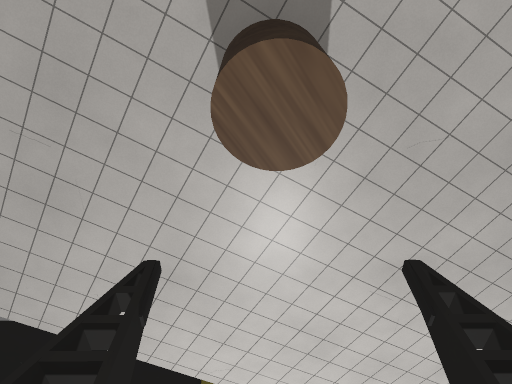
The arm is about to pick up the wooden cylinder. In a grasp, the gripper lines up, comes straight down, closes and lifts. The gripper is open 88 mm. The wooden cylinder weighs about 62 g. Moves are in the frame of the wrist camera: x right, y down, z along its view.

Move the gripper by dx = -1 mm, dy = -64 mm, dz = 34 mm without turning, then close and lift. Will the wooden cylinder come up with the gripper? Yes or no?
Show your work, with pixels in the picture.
Open fingertips: (178, 111) and (370, 111)
Their height above the table: 22 mm
Way in: clear.
The fingers overlap it by 27 mm from their tips.
Width at the pads: 49 mm
Once gripped, the pads press on it about 20° from head-on.
Weight: about 62 g
Center of mass: (275, 91), 10 mm horizontally from the middle of where it's gripped
The pads can hold that.
Answer: Yes

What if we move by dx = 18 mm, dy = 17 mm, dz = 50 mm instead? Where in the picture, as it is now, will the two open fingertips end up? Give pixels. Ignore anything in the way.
(222, 280) and (398, 280)

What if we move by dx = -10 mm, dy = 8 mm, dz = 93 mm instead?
(184, 248) and (326, 248)
